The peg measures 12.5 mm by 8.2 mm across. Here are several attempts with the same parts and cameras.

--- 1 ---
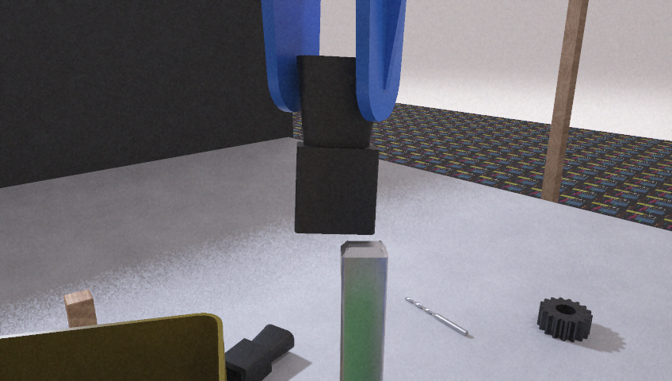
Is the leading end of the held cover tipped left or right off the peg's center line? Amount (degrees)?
1.8° left
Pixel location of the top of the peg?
(364,244)
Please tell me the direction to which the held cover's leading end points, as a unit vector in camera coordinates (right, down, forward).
[-0.04, 0.98, 0.17]

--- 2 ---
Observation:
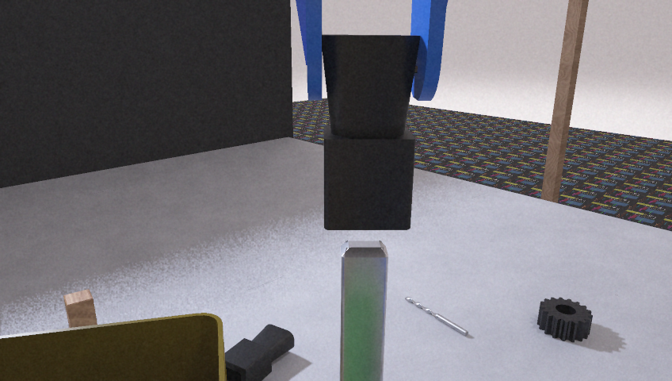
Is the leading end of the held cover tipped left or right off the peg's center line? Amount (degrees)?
0.0°
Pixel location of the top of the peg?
(364,244)
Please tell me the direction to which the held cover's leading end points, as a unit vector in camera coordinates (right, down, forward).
[-0.01, 0.95, 0.31]

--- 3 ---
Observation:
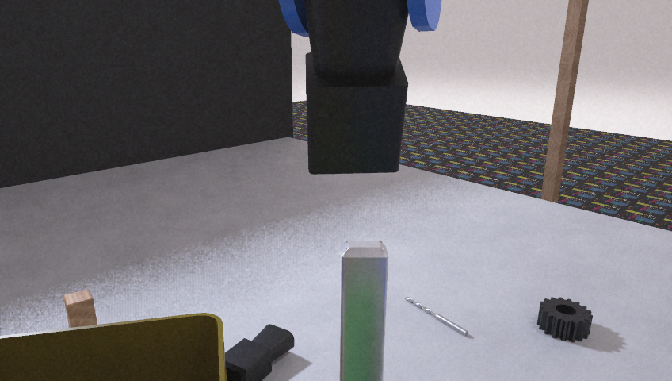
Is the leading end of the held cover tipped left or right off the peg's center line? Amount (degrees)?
1.2° left
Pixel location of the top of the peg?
(364,244)
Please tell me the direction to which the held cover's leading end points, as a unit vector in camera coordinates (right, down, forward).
[-0.01, 0.78, 0.63]

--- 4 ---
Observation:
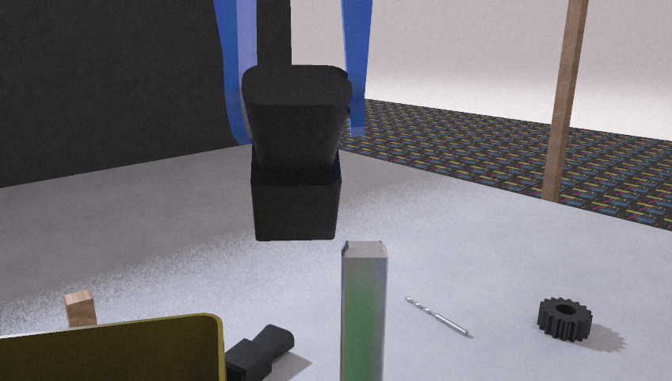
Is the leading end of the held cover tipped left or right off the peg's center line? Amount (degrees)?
3.5° left
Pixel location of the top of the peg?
(364,244)
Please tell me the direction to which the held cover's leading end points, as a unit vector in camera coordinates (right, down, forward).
[-0.07, 0.64, 0.76]
